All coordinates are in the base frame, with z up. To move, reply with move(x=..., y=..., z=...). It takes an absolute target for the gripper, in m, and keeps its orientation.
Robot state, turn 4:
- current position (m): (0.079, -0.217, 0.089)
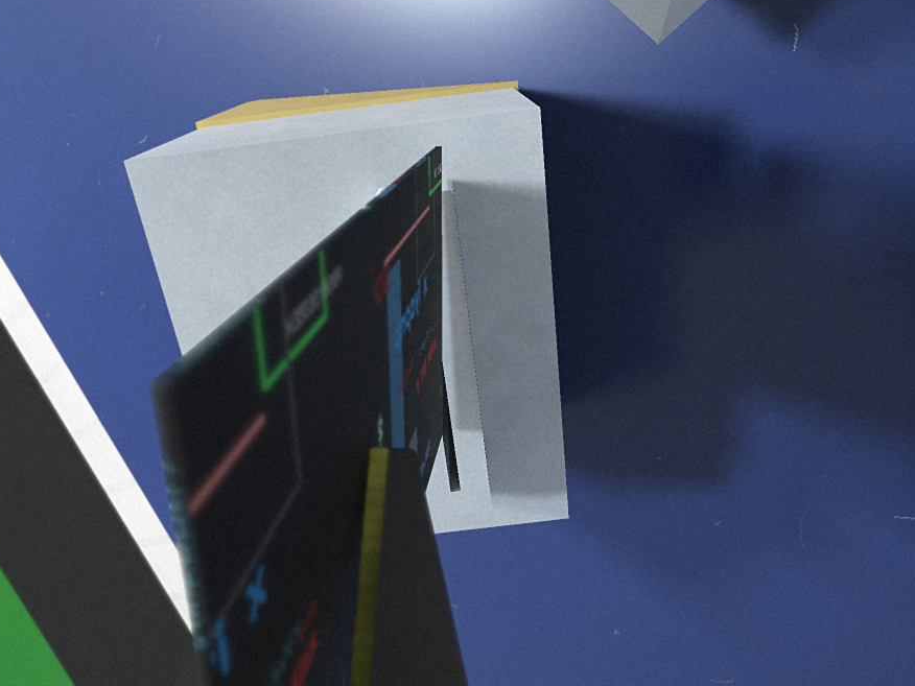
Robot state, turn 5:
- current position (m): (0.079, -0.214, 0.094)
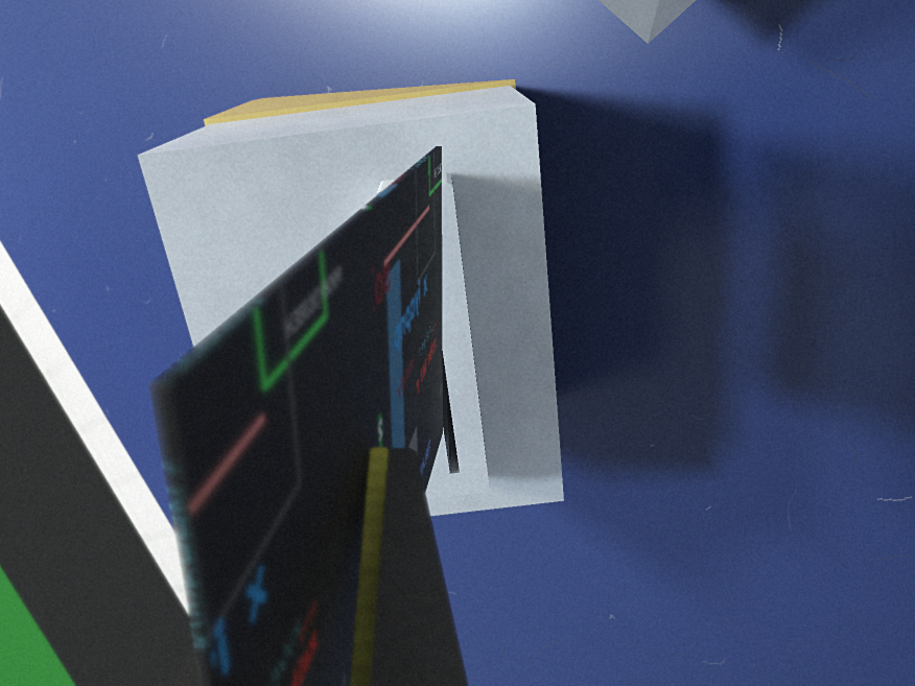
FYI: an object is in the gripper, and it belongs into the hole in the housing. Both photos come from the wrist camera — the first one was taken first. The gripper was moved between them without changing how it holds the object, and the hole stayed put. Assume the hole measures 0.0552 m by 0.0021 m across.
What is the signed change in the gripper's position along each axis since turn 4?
(0.000, 0.003, 0.005)

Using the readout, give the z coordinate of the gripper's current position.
0.094

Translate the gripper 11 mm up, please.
move(x=0.079, y=-0.214, z=0.105)
